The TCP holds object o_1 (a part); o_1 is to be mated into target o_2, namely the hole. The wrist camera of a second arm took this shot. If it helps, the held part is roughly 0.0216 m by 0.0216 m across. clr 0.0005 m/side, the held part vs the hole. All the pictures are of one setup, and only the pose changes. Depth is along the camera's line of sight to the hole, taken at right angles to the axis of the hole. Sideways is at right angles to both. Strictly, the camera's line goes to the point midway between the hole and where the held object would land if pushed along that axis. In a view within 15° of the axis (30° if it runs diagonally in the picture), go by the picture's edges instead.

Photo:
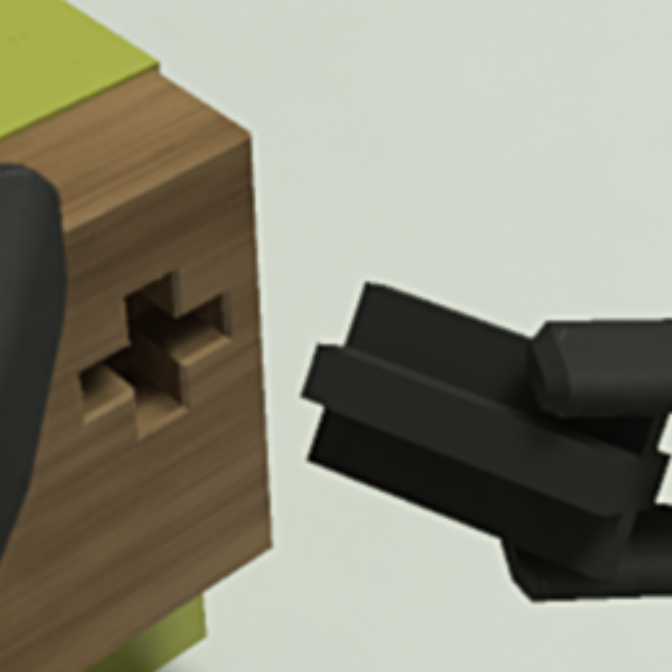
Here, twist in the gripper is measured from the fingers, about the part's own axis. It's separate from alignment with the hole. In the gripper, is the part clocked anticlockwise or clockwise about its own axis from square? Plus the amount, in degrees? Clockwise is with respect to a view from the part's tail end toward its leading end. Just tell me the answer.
clockwise, 32°
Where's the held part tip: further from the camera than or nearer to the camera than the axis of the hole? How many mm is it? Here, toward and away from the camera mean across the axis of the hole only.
nearer, 8.8 mm
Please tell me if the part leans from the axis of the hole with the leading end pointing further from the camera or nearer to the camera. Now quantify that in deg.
nearer, 12°
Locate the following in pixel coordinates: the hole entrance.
[157, 356]
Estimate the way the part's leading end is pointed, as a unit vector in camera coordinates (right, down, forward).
[-0.87, -0.31, 0.38]

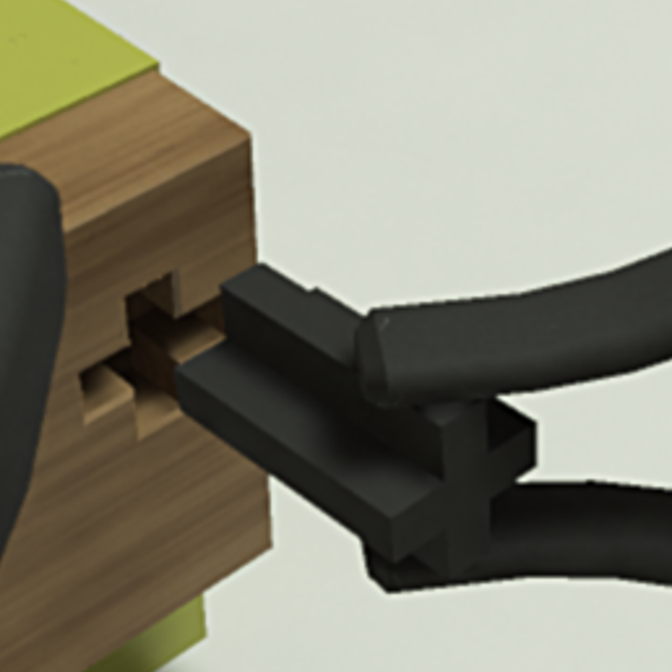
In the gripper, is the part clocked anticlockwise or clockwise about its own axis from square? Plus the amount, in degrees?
0°
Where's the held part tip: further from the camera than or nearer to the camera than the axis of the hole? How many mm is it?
nearer, 10.5 mm
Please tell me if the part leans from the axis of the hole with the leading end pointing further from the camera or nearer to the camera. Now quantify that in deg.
further, 4°
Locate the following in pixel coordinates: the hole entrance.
[157, 356]
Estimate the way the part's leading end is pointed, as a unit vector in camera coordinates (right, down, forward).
[-0.67, -0.39, 0.64]

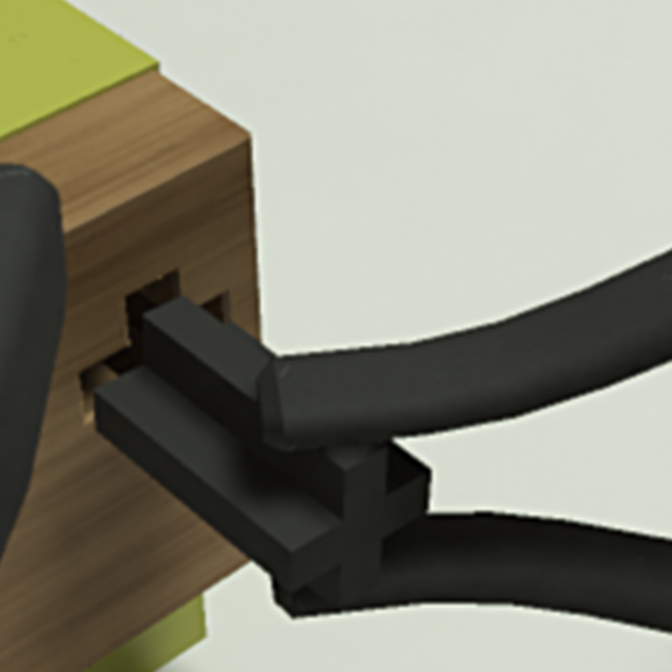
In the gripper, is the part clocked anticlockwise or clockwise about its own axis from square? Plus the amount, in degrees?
clockwise, 4°
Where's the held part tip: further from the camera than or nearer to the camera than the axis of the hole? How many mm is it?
nearer, 2.3 mm
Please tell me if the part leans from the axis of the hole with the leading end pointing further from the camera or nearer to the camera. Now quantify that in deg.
0°
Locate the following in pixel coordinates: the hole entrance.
[157, 356]
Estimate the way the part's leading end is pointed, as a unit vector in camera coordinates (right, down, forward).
[-0.67, -0.45, 0.59]

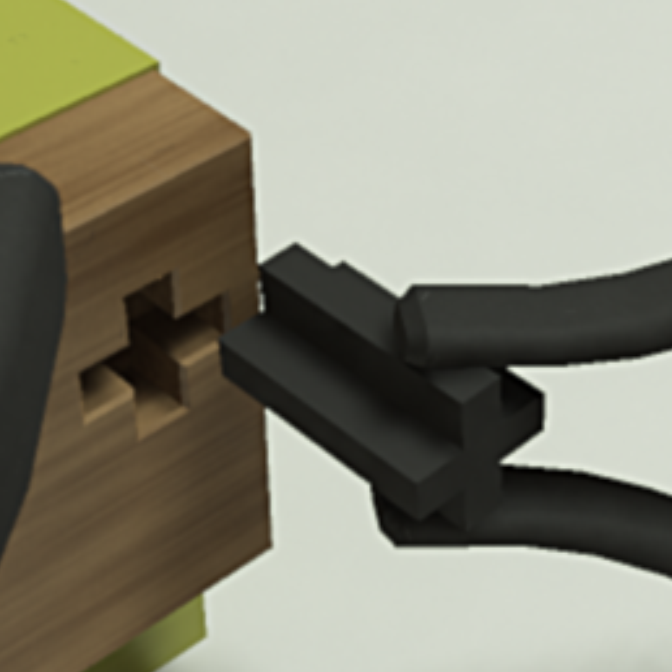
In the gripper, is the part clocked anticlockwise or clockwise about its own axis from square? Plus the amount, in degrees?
anticlockwise, 12°
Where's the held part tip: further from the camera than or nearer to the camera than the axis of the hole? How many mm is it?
further, 11.6 mm
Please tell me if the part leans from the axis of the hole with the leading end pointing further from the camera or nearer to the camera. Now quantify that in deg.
0°
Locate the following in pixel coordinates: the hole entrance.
[157, 356]
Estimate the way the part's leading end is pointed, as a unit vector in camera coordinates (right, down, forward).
[-0.68, -0.44, 0.59]

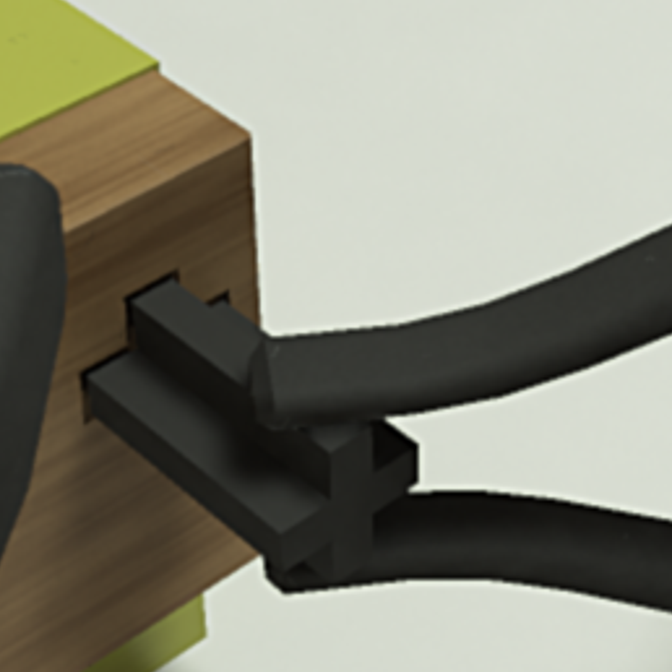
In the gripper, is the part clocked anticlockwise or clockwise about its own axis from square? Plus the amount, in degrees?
0°
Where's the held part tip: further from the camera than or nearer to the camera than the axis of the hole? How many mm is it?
0.0 mm
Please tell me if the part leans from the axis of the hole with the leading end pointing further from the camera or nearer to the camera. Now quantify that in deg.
0°
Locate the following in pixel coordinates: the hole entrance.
[157, 356]
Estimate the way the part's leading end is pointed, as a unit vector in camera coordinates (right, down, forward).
[-0.67, -0.45, 0.59]

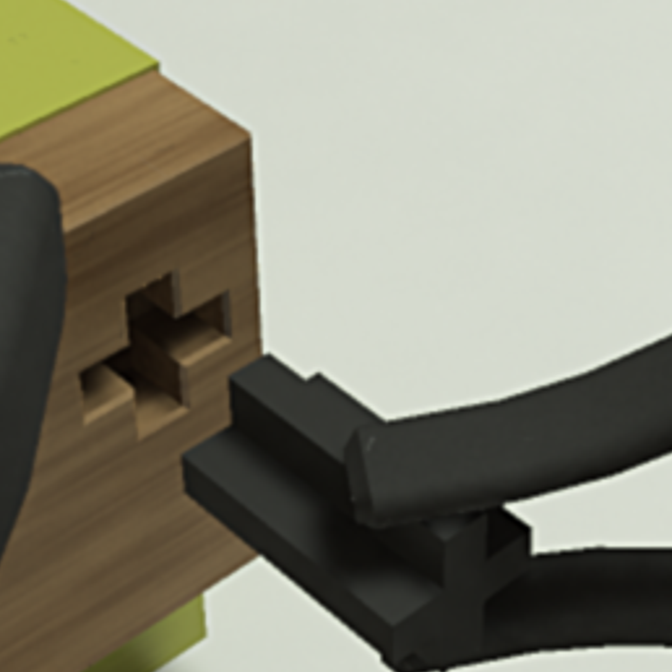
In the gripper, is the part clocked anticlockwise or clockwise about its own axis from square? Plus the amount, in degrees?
clockwise, 8°
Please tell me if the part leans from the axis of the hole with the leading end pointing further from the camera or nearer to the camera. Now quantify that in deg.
0°
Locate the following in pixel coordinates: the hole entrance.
[157, 356]
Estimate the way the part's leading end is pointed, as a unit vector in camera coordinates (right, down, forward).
[-0.67, -0.45, 0.59]

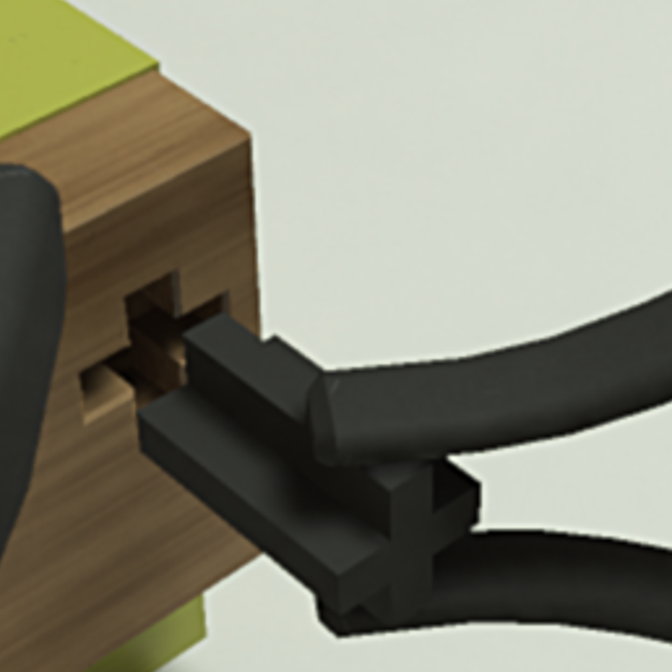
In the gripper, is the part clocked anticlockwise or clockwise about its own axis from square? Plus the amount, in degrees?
0°
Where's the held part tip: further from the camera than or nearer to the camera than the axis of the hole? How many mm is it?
nearer, 2.3 mm
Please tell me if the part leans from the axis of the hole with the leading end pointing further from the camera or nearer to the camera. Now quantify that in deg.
further, 1°
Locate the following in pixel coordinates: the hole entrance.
[157, 356]
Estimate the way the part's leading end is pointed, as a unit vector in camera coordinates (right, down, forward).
[-0.66, -0.44, 0.61]
